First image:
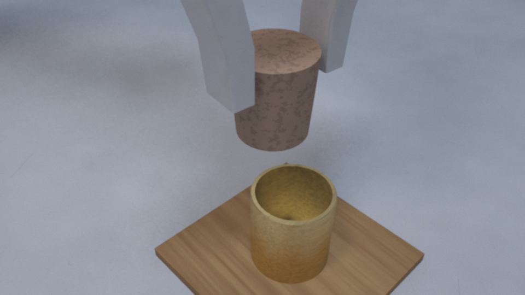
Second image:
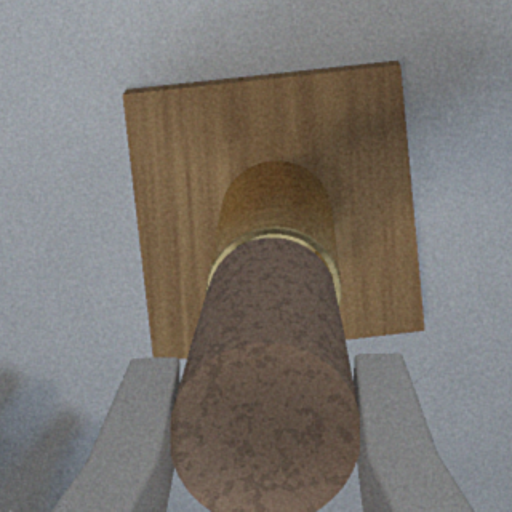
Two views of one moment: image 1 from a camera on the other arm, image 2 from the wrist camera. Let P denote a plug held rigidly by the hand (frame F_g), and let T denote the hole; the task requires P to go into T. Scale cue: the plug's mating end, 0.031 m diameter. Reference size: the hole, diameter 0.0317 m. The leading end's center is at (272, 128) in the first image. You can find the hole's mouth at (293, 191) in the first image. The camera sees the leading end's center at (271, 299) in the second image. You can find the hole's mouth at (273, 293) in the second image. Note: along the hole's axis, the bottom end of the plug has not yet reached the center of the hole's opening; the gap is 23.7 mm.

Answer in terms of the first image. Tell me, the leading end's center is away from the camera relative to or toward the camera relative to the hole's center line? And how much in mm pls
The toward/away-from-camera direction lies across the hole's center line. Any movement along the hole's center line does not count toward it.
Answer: 10.9 mm away
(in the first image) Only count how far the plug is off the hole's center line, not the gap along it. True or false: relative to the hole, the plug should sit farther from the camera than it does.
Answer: False
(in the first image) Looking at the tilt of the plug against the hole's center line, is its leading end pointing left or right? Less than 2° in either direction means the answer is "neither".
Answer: neither
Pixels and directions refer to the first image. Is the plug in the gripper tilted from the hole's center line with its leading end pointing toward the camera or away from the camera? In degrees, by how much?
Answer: 0°
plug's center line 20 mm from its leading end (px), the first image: (273, 84)
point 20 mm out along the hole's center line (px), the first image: (296, 154)
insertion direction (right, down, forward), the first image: [-0.01, 0.77, 0.63]
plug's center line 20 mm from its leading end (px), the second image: (268, 369)
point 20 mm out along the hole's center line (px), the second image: (272, 350)
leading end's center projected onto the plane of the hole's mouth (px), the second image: (273, 238)
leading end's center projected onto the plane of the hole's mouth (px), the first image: (270, 172)
